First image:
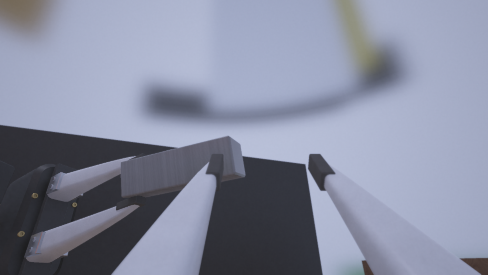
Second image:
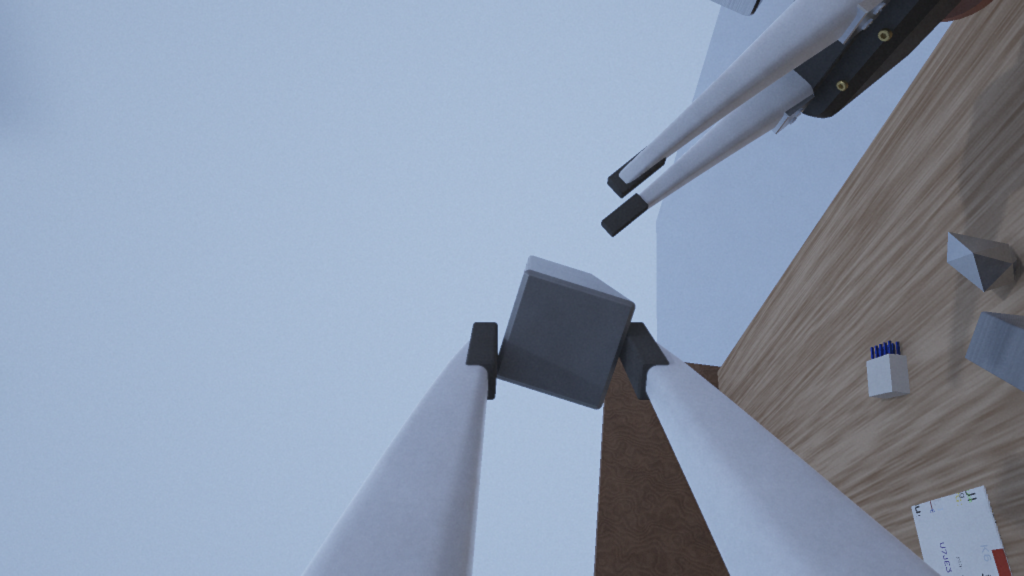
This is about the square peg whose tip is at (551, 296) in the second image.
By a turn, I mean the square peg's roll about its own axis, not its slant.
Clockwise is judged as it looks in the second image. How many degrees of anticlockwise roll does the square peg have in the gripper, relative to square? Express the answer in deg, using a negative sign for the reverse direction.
-17.2
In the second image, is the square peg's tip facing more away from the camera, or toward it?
away
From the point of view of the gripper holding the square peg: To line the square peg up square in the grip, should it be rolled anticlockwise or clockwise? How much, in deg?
anticlockwise, 17.2 degrees
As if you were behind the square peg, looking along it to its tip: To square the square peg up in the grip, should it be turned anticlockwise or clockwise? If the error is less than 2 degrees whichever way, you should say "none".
anticlockwise
